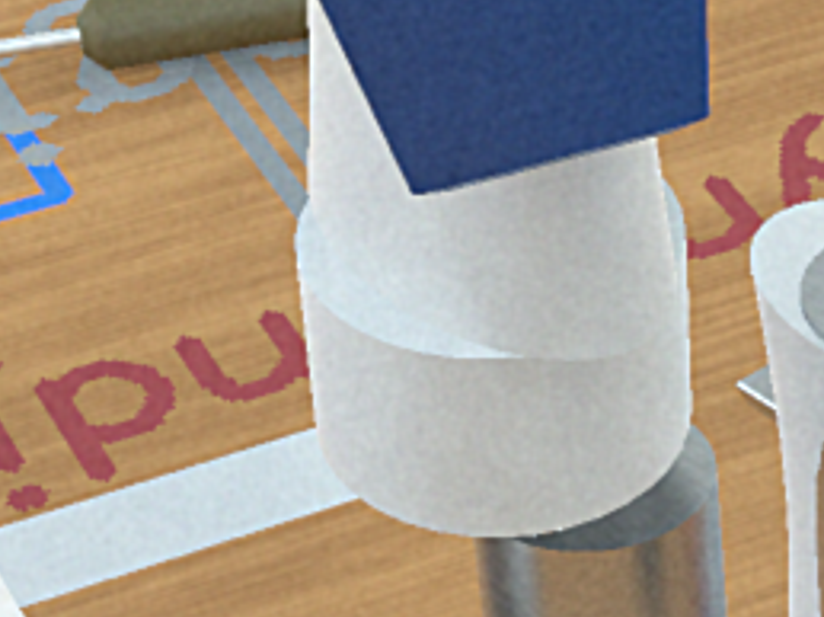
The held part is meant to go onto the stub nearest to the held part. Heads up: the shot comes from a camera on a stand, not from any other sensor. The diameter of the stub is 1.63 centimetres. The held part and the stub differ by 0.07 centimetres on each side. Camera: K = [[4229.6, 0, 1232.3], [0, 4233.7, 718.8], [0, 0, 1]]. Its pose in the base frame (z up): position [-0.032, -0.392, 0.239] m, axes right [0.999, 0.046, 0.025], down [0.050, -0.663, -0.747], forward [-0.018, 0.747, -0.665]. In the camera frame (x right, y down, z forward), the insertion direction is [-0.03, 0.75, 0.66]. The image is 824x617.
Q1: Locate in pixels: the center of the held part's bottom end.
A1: (504, 415)
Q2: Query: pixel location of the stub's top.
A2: (591, 473)
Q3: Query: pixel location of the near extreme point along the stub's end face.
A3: (600, 551)
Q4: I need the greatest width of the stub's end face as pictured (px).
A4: 251 px
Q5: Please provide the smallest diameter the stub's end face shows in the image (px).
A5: 153 px
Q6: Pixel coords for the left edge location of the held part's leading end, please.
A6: (316, 428)
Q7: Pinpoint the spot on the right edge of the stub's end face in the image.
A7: (715, 461)
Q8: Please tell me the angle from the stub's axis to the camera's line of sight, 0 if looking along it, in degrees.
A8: 52 deg
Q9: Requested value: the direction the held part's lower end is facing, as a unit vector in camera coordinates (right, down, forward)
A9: [-0.07, 0.71, 0.70]
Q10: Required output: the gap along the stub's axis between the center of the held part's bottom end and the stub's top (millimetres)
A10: 5 mm
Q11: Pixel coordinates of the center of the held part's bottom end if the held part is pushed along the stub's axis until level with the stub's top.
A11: (511, 473)
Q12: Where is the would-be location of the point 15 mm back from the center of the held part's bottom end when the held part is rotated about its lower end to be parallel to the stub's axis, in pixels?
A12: (483, 224)
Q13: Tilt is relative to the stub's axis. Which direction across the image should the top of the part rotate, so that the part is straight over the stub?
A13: Left
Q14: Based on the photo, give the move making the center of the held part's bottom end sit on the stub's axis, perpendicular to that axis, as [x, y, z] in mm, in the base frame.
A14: [5.2, 0.4, 0.0]
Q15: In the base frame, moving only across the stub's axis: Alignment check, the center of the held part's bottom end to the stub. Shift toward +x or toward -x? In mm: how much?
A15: +x, 5 mm
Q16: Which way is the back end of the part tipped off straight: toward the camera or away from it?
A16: The back end is tipped toward the camera.
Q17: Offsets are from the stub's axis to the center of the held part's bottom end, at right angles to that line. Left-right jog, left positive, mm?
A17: -5 mm
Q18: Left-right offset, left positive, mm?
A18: 5 mm
